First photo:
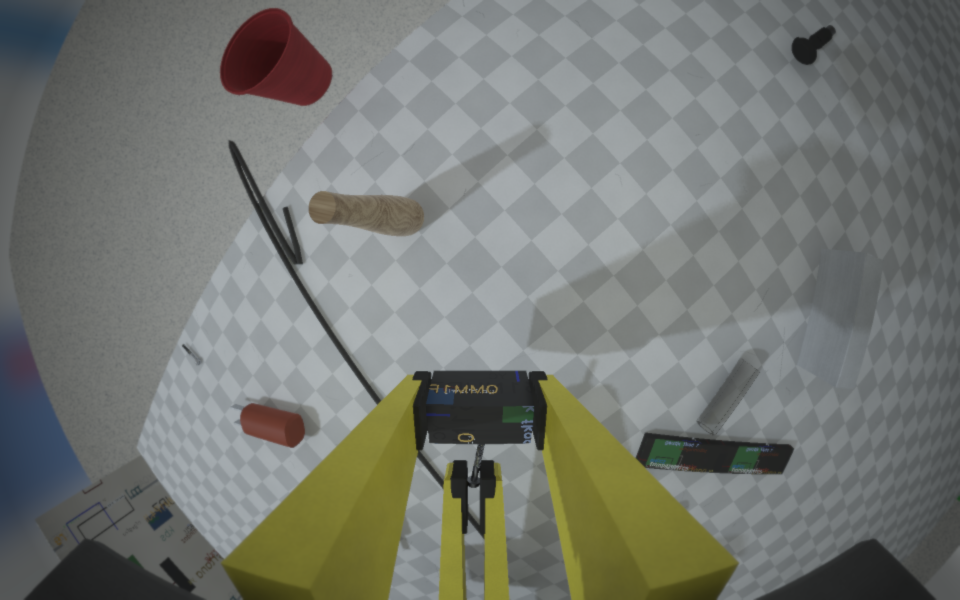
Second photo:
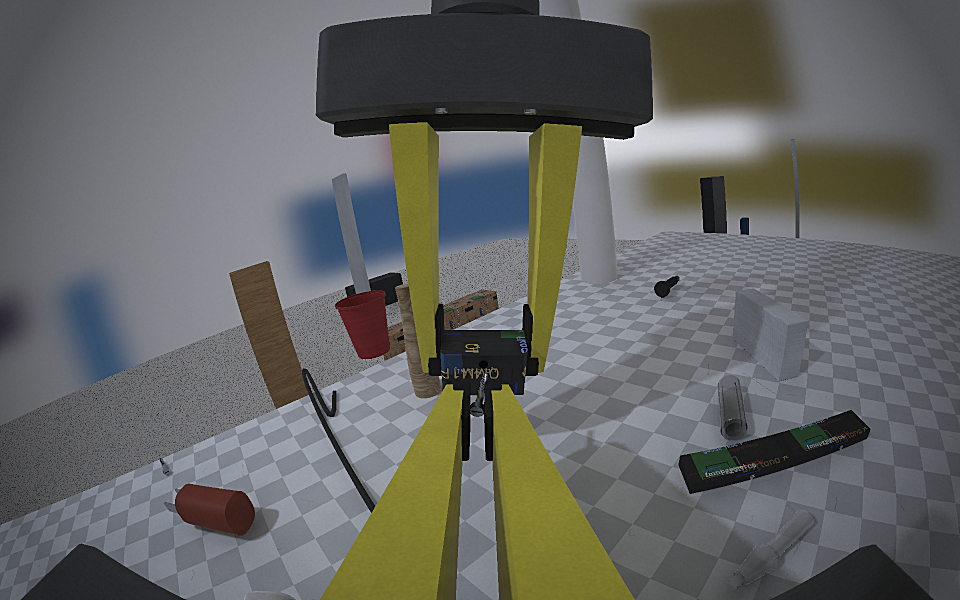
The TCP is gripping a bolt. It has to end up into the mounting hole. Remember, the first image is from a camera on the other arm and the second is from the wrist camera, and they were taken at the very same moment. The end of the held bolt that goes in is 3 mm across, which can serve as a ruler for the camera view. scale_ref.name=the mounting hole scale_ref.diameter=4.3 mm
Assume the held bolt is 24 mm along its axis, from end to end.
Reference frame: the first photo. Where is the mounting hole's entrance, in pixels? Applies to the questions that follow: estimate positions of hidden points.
(479, 436)
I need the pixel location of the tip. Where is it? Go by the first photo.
(481, 443)
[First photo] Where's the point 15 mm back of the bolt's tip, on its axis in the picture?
(475, 469)
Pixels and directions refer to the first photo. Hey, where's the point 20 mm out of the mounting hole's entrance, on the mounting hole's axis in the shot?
(479, 471)
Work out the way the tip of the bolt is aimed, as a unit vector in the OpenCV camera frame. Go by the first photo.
[0.16, -0.95, -0.28]
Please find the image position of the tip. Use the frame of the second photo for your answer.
(485, 376)
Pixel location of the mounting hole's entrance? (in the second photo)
(483, 364)
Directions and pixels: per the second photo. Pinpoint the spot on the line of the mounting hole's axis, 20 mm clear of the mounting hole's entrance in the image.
(484, 393)
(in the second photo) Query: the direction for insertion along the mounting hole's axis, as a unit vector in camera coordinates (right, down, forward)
[0.00, -0.44, 0.90]
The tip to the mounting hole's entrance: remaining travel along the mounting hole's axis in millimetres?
6 mm
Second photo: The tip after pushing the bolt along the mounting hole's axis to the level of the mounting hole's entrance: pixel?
(485, 368)
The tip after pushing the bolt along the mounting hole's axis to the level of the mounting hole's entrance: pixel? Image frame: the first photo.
(481, 432)
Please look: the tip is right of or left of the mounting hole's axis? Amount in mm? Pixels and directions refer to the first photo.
Right, 1 mm
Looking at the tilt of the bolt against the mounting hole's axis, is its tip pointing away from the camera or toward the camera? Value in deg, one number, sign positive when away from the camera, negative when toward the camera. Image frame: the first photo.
2
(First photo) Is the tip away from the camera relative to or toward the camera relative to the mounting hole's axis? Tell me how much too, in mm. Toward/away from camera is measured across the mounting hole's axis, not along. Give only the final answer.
Away, 2 mm
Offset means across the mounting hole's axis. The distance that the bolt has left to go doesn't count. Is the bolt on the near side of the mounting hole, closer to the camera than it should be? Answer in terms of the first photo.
No
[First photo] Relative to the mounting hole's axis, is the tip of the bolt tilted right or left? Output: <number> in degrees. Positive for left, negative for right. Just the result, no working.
-9
